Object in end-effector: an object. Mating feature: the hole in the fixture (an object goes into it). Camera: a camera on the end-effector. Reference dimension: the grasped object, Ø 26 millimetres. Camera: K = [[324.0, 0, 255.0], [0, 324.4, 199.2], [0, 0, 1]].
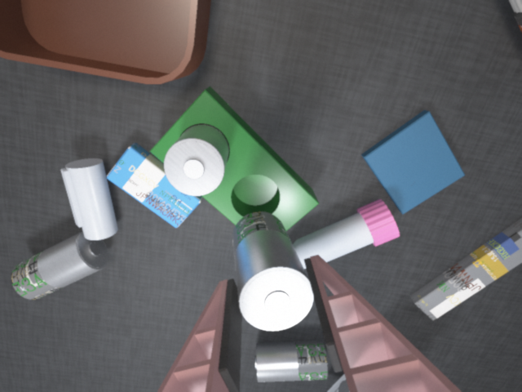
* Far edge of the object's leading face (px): (260, 259)
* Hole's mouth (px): (255, 197)
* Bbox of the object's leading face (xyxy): [232, 211, 285, 259]
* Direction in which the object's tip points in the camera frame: [-0.11, -0.33, 0.94]
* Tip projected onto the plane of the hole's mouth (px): (257, 212)
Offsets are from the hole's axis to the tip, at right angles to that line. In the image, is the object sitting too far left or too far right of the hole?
Right
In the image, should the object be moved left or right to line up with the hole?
Left
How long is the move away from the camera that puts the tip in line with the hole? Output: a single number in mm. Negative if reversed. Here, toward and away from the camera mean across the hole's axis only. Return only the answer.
-8.8
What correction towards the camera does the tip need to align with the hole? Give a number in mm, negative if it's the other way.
8.8
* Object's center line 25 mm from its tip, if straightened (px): (260, 266)
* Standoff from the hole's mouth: 26.5 mm
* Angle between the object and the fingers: 7 deg
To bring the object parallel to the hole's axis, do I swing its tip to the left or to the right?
Right
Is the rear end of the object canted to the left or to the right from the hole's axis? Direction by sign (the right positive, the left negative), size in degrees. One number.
6
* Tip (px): (258, 236)
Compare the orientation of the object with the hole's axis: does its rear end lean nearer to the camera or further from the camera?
Nearer
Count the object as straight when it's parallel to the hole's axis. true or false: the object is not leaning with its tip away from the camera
false
